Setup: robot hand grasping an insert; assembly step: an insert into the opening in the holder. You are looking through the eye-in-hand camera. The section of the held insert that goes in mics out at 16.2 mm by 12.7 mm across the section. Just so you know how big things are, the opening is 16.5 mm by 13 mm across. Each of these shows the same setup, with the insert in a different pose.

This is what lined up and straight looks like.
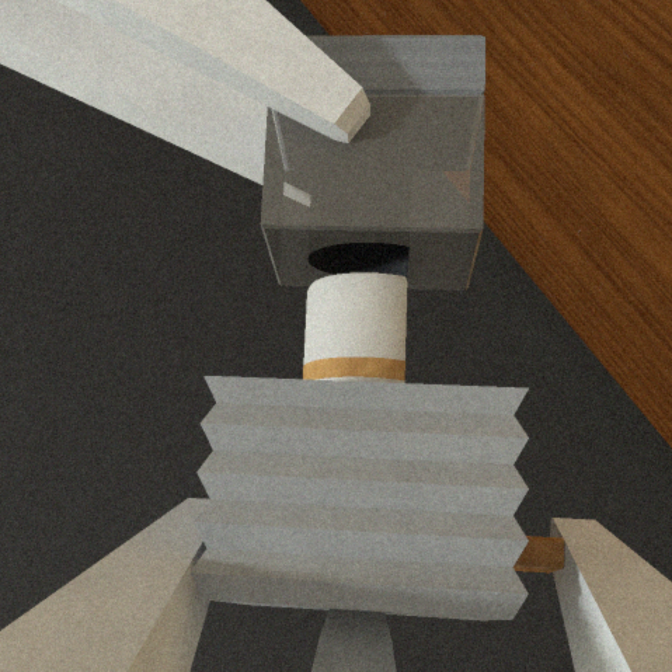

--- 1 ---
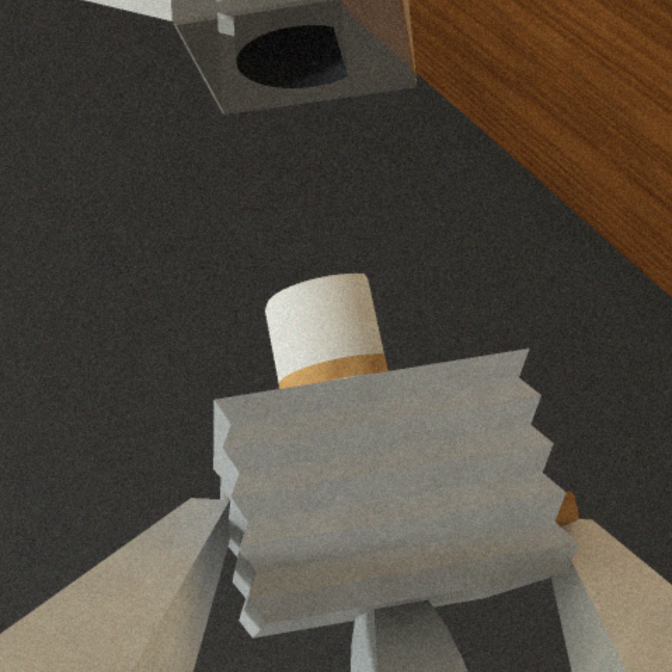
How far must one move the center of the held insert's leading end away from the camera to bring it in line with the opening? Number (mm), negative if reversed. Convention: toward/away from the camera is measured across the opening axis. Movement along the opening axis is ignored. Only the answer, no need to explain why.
-15.1
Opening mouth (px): [302, 58]
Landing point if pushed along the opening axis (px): [311, 109]
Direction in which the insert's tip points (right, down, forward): [-0.16, -0.94, 0.29]
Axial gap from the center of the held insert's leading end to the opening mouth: 26.2 mm

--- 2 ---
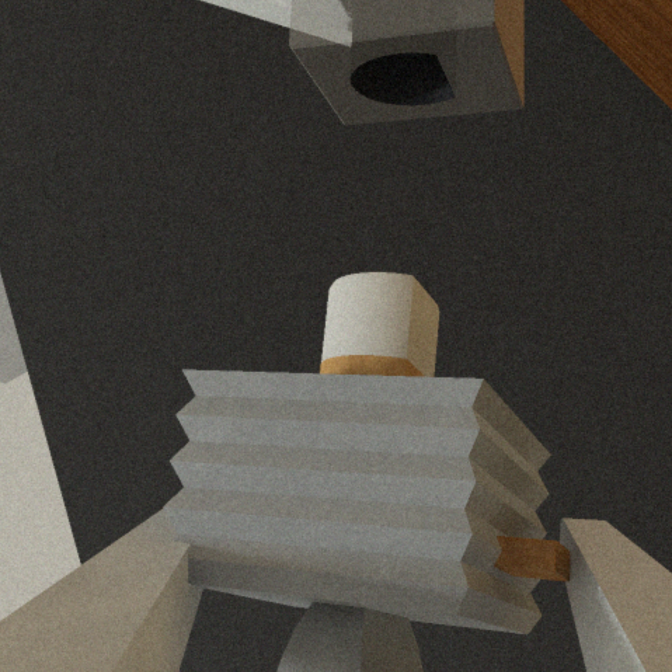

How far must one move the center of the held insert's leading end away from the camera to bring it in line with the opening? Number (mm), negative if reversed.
1.2
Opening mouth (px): [411, 80]
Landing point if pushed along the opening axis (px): [399, 76]
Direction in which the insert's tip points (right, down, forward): [0.13, -0.96, 0.25]
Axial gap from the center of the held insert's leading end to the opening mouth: 30.0 mm

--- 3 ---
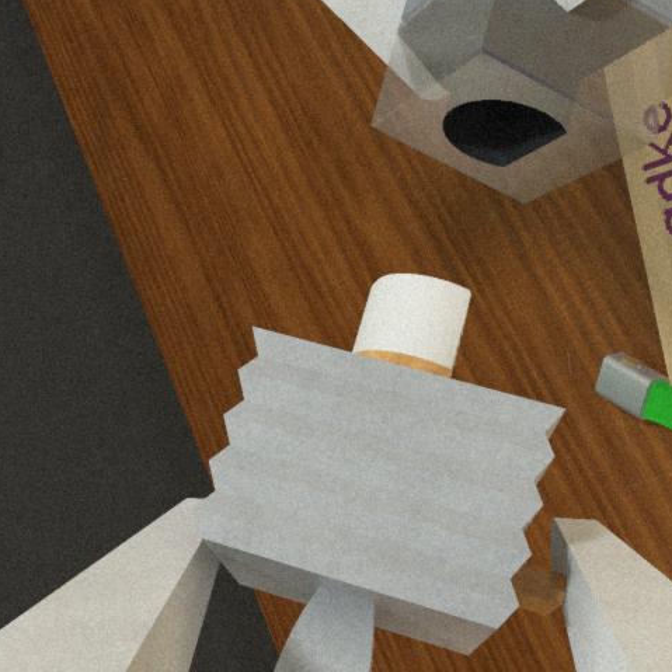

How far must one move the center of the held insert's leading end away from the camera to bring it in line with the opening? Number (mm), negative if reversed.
-6.4
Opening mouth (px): [505, 135]
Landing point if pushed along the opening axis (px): [470, 153]
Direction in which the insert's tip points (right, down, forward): [0.31, -0.91, 0.28]
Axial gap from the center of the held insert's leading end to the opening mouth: 22.2 mm

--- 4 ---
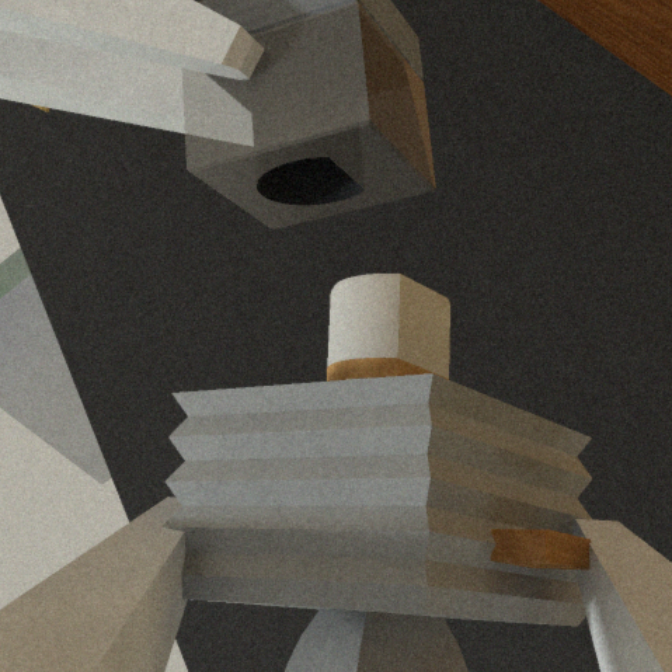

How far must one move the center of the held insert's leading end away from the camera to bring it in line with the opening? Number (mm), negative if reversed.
6.3
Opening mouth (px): [315, 182]
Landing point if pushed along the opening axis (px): [380, 156]
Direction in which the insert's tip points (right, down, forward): [0.07, -0.97, 0.24]
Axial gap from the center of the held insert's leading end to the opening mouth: 18.8 mm
